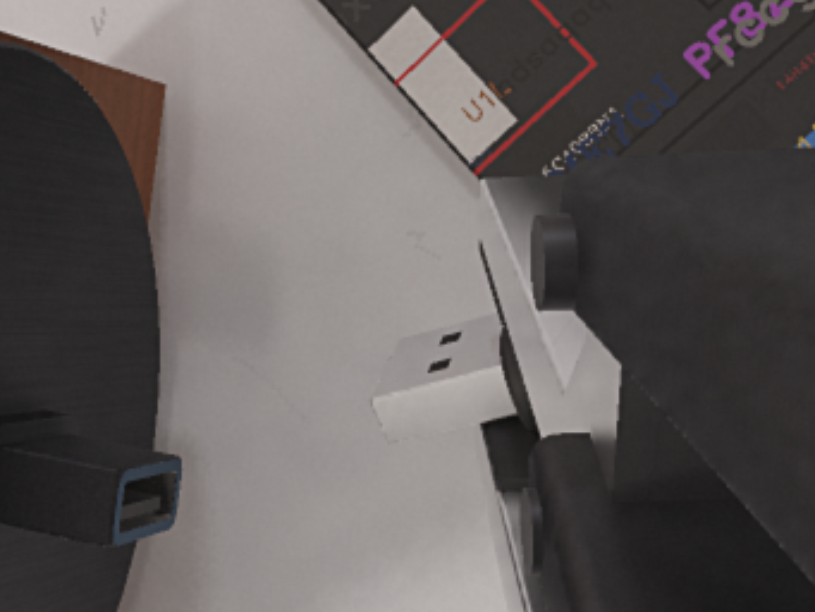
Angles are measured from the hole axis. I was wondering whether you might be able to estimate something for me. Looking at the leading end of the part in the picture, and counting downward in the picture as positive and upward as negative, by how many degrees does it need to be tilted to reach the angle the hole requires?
-22°
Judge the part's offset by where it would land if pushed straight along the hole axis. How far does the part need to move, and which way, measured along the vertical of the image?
14.0 mm toward the bottom
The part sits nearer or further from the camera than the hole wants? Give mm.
Nearer, 8.2 mm.
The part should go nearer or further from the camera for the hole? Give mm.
Further, 8.2 mm.
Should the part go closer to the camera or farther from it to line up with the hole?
Farther
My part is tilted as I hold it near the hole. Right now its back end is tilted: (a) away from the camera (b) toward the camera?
b
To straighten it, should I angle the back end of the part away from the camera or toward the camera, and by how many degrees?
Away from the camera, 8 degrees
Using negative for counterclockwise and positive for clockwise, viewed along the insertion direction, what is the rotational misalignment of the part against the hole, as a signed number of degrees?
-25°
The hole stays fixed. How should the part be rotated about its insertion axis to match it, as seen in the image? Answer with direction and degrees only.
clockwise 25 degrees
